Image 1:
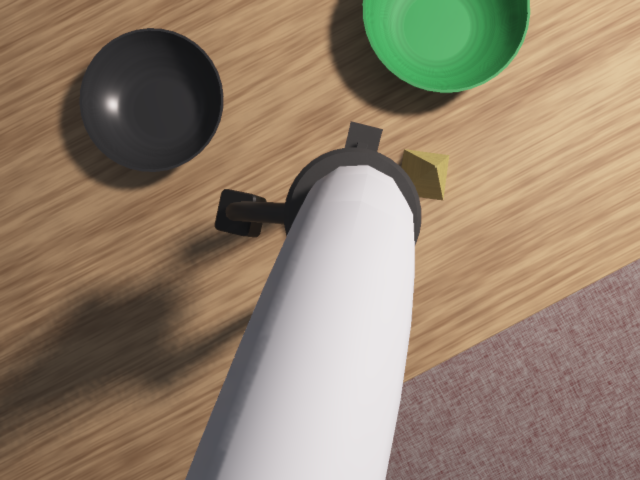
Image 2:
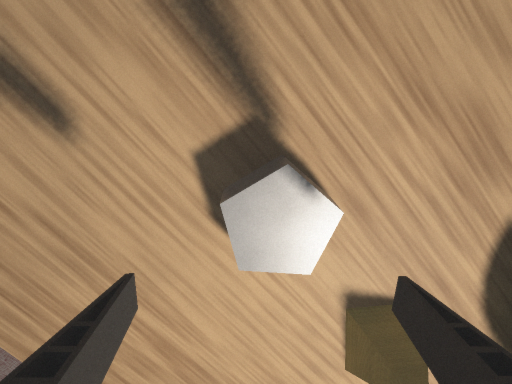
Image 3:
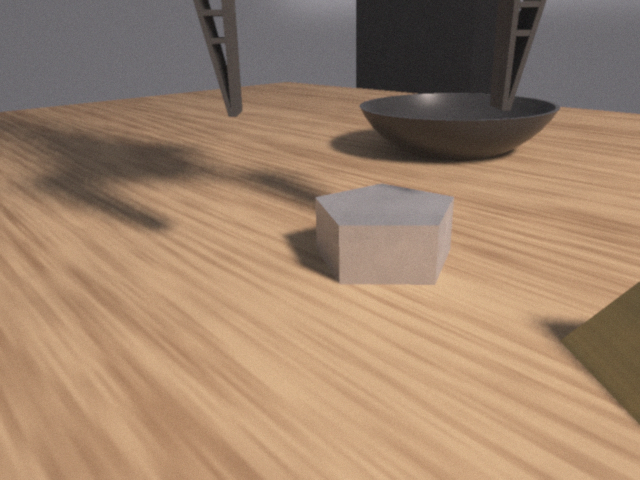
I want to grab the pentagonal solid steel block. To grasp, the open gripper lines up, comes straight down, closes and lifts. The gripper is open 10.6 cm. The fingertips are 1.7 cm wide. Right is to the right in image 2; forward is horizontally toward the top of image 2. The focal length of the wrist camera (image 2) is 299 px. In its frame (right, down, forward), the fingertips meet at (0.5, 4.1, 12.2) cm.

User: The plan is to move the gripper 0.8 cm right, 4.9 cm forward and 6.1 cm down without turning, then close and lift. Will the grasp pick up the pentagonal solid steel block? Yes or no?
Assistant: No

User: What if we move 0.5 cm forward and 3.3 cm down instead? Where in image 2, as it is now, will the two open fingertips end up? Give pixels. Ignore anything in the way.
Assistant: (158, 243) and (366, 246)

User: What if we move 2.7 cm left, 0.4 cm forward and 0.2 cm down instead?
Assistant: (68, 279) and (328, 282)

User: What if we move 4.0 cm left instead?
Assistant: (34, 293) and (298, 295)
